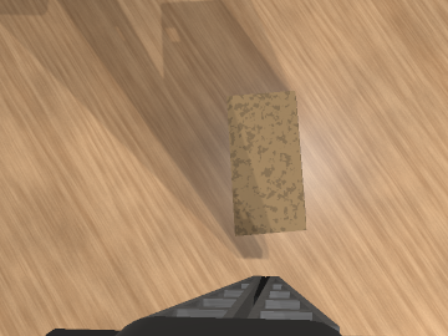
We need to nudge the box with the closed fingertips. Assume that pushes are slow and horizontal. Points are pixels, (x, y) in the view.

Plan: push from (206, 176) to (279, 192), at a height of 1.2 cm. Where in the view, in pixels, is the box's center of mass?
(268, 162)

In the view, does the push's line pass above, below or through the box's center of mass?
Below it

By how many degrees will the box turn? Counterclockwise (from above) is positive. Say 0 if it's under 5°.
43
